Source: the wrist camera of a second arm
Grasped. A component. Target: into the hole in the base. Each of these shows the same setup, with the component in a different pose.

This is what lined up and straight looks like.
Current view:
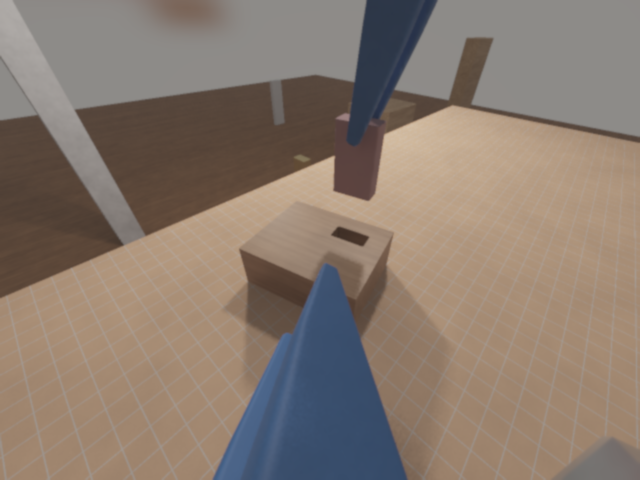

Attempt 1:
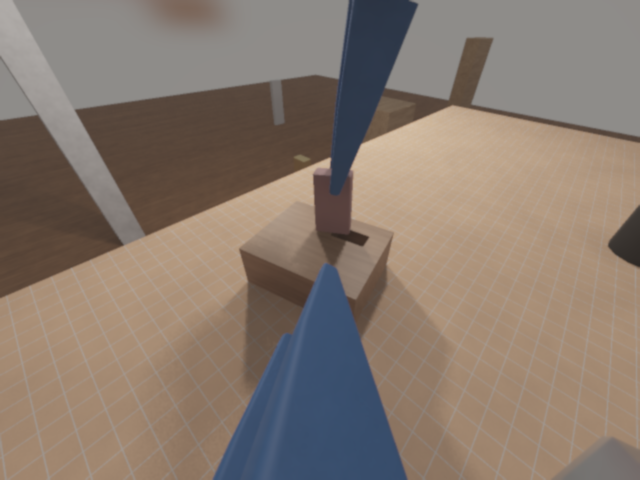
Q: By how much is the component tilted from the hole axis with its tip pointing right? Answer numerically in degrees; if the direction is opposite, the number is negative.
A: 2

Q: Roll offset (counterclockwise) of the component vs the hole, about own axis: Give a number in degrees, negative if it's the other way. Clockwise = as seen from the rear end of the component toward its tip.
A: 16

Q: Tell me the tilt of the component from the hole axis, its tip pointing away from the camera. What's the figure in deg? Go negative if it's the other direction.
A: -4

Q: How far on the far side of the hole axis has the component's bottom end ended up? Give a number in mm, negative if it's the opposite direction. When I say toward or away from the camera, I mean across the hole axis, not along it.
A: 7.5
